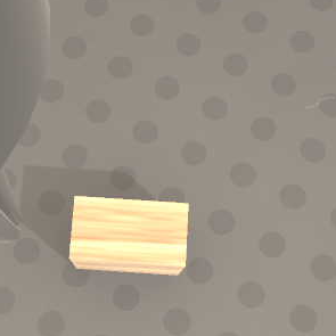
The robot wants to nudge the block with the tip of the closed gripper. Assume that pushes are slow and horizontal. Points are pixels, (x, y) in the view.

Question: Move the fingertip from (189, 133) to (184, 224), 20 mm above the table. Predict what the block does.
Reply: It slides, and turns clockwise by about 25° (seen from above).
